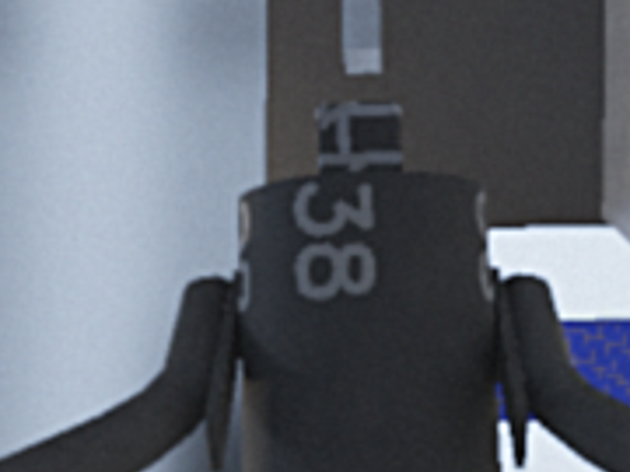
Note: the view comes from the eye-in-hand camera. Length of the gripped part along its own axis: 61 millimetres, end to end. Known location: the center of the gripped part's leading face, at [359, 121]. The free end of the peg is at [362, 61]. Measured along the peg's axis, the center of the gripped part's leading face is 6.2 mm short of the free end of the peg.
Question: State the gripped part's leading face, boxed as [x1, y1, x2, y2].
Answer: [316, 99, 399, 141]
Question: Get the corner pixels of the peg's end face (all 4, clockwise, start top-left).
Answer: [343, 49], [379, 48], [380, 72], [347, 72]
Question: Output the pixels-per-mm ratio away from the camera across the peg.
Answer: 2.1
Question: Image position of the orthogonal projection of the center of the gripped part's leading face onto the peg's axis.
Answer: [363, 118]
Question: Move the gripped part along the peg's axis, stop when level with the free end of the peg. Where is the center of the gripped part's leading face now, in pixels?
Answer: [358, 65]
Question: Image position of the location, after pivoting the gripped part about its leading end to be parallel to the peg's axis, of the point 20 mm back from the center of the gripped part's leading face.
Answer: [362, 309]
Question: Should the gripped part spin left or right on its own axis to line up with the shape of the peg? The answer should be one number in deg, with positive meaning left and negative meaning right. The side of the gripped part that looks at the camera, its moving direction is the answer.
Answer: 1
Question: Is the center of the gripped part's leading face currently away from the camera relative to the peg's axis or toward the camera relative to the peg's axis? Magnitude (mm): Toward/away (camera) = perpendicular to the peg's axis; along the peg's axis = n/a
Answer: 2.0 mm away
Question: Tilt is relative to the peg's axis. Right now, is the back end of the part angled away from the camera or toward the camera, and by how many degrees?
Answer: Toward the camera, 5 degrees
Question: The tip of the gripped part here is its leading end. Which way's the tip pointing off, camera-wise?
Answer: Away from the camera.
